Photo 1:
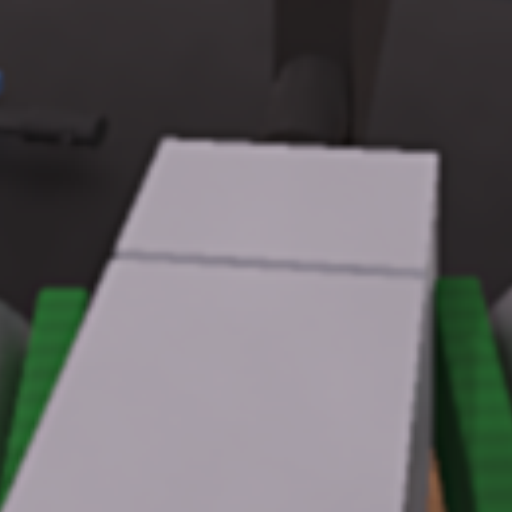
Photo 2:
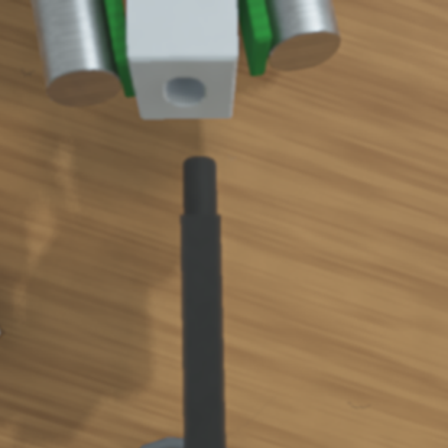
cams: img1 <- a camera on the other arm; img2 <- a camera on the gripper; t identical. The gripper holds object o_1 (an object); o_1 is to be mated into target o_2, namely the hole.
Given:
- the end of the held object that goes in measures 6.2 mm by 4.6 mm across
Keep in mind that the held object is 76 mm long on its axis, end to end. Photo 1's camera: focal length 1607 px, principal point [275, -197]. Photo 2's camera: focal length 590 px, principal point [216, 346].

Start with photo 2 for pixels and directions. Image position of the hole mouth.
[184, 92]

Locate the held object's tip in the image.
[199, 165]

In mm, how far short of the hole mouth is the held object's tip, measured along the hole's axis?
10.5 mm

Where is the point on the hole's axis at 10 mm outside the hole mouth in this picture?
[186, 161]

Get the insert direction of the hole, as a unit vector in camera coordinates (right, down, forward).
[-0.02, -0.99, 0.11]

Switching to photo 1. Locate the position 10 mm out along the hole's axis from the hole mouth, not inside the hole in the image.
[324, 179]

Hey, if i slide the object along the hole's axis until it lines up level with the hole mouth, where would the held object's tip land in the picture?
[266, 276]

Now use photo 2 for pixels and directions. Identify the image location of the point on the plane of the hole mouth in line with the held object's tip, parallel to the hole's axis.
[198, 92]

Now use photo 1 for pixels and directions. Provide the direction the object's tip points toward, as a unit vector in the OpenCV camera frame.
[-0.14, 0.28, -0.95]

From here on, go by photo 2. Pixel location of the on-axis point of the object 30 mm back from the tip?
[203, 386]

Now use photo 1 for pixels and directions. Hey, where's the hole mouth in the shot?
[301, 277]

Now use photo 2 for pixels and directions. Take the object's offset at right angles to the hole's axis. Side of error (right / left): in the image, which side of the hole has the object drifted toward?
Right

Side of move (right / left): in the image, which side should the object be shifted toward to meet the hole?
Left

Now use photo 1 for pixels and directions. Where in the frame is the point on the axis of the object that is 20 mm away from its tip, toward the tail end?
[331, 30]

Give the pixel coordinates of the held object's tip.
[293, 174]

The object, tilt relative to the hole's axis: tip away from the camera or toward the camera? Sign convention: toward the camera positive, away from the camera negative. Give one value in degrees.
0
